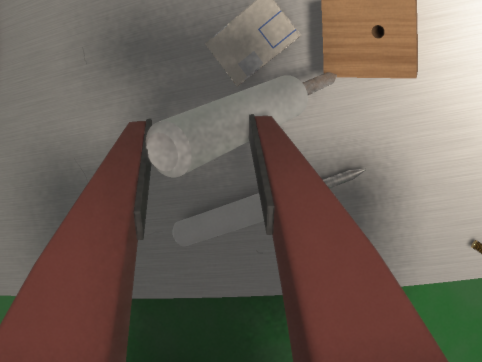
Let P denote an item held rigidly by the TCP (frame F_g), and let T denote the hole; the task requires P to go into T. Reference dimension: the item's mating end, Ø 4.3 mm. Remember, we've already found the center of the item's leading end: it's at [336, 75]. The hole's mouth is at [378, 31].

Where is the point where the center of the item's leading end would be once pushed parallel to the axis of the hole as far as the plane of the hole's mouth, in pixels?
[340, 72]
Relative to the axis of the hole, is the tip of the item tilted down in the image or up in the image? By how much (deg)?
Up, 4.1°
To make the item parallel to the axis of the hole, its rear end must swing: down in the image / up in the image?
Up
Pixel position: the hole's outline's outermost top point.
[378, 25]
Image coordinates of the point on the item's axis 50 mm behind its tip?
[267, 105]
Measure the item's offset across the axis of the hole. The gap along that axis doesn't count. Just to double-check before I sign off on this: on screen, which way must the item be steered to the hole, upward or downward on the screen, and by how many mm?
Upward, 15.4 mm
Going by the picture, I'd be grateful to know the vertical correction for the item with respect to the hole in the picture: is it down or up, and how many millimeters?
Up, 15.4 mm
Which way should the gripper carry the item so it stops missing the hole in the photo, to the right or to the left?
It should carry it to the right.
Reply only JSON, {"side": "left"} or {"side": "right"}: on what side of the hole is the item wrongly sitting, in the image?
{"side": "left"}
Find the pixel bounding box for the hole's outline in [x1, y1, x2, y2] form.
[371, 25, 384, 38]
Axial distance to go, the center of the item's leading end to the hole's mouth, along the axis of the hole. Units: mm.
Can't tell exactly when looking along the axis: about 5 to 27 mm. A look from the side would settle it.
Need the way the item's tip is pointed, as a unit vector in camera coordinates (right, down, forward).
[0.62, -0.25, 0.75]
